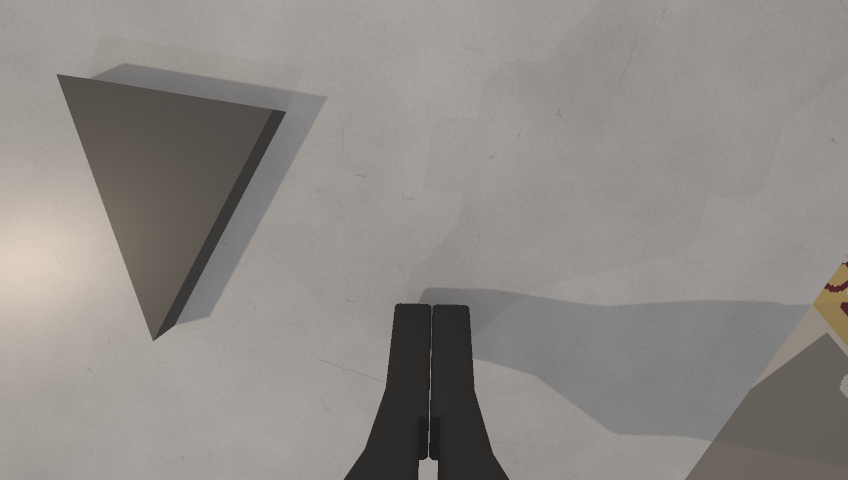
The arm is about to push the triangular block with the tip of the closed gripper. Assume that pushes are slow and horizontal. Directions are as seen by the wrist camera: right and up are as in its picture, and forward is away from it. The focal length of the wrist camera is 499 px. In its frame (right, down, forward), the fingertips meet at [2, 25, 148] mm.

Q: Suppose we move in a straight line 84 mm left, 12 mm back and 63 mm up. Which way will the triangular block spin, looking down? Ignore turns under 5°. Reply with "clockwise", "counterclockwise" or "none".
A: counterclockwise
